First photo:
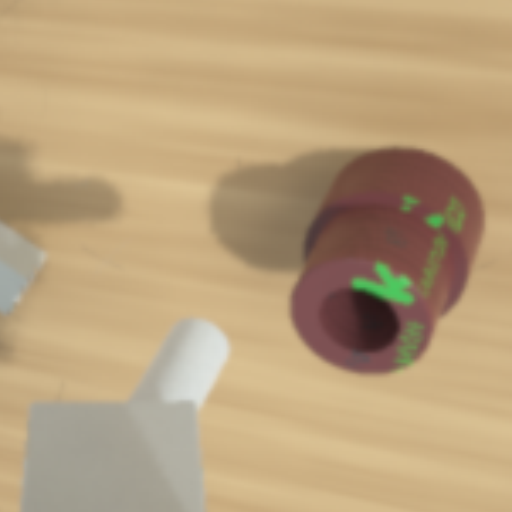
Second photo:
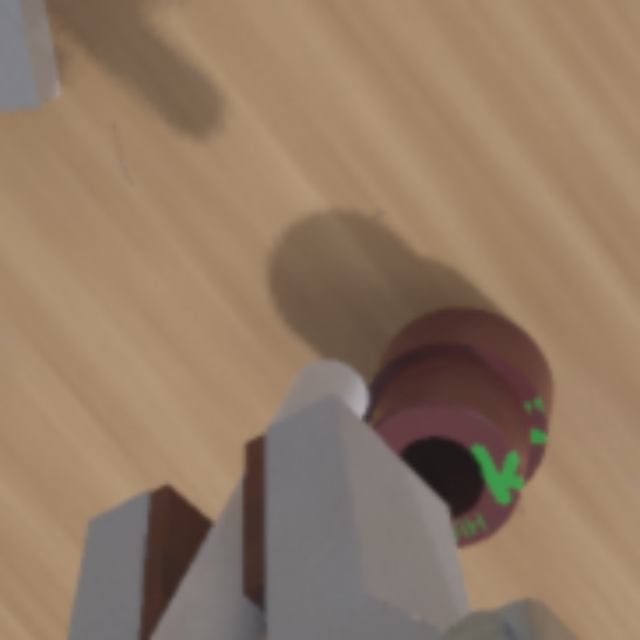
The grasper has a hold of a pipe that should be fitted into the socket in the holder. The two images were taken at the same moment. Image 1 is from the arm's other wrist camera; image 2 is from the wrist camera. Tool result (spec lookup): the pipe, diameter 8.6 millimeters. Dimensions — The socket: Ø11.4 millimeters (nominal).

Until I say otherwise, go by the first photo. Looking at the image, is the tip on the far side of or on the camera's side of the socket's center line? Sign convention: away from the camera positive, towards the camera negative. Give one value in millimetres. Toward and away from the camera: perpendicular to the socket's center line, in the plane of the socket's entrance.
5.5

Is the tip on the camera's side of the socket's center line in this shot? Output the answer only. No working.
no

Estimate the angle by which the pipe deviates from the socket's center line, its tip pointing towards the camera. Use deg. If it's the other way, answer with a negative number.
0.0

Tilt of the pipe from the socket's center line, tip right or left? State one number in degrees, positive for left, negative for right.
0.0

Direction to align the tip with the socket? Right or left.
right

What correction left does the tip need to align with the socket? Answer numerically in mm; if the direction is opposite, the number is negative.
-18.2
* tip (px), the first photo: [199, 342]
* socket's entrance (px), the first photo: [358, 320]
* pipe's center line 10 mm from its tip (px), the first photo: [172, 389]
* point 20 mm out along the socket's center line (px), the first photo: [317, 415]
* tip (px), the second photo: [329, 395]
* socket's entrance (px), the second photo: [437, 478]
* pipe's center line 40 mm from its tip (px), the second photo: [237, 583]
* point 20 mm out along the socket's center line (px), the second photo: [412, 563]
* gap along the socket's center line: 12.1 mm
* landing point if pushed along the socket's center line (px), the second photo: [349, 353]
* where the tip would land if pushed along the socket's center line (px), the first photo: [228, 291]
